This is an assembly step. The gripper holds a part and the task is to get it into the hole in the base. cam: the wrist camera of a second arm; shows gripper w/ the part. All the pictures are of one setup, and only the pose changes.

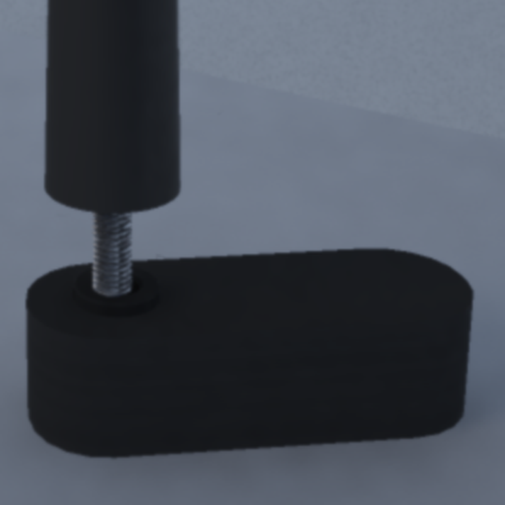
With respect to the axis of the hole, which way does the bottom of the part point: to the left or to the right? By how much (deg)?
0°
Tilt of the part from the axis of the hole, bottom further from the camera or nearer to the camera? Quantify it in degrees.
0°
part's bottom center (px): [112, 287]

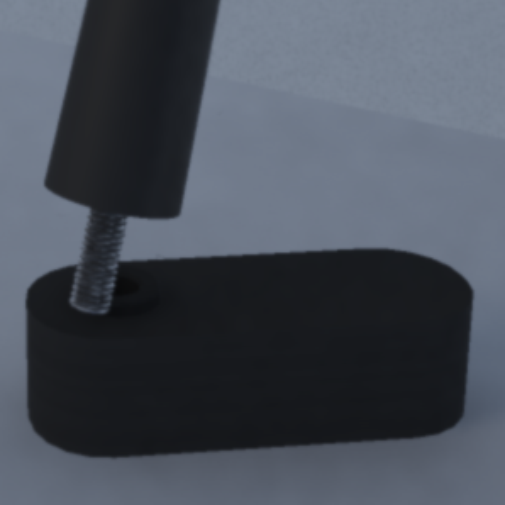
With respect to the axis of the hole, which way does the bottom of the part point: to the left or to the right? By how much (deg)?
12° left
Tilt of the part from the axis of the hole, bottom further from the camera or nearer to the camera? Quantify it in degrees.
10° nearer
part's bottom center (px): [89, 306]

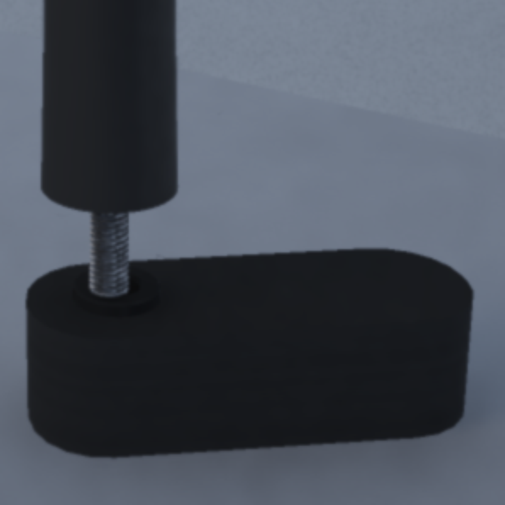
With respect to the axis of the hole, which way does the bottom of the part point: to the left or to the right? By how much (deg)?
0°
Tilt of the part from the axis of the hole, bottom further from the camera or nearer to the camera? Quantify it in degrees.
0°
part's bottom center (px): [109, 288]

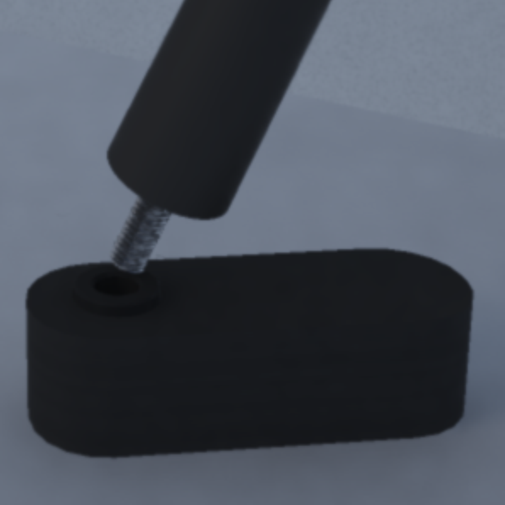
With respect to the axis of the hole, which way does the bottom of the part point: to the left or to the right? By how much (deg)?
22° left
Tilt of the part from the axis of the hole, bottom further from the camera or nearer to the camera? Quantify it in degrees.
8° further
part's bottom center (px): [126, 261]

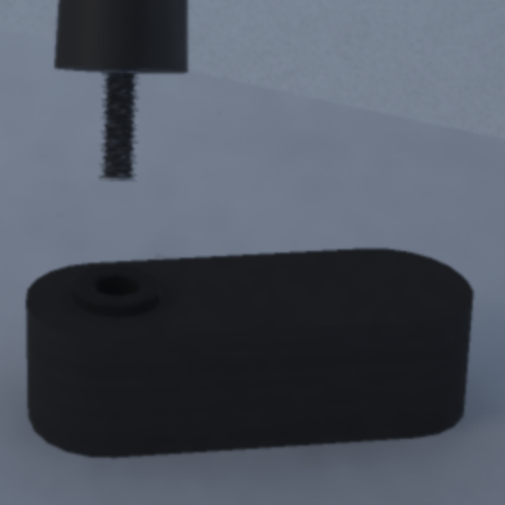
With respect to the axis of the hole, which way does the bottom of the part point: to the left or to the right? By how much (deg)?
2° left
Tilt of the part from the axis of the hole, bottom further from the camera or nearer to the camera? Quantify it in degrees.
20° nearer
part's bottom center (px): [117, 180]

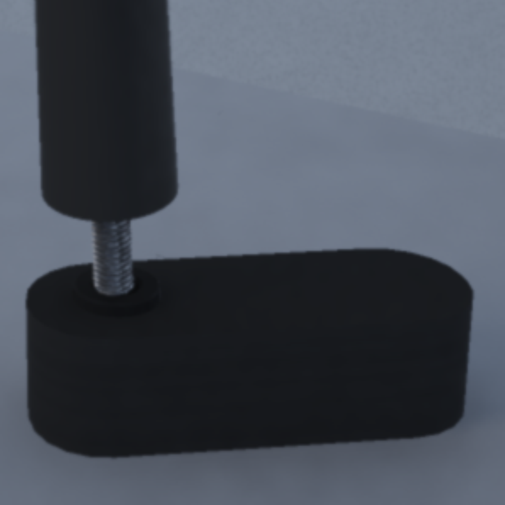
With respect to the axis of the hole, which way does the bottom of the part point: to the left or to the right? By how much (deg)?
2° right
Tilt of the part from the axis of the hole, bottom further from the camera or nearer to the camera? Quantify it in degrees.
5° further
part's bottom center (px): [113, 285]

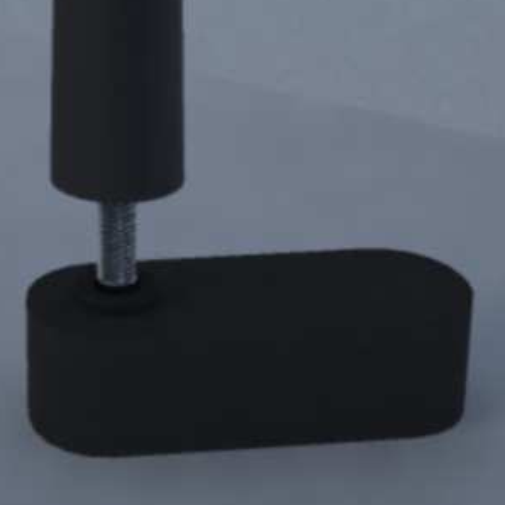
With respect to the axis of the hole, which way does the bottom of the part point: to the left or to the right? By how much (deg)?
0°
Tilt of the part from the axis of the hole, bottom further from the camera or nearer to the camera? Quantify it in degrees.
0°
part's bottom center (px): [116, 278]

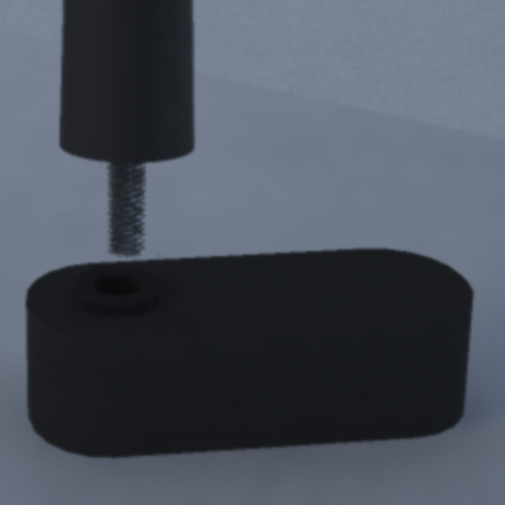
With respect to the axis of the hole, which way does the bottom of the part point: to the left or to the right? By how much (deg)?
0°
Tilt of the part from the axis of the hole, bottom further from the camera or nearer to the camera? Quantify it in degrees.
6° nearer
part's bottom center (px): [125, 250]
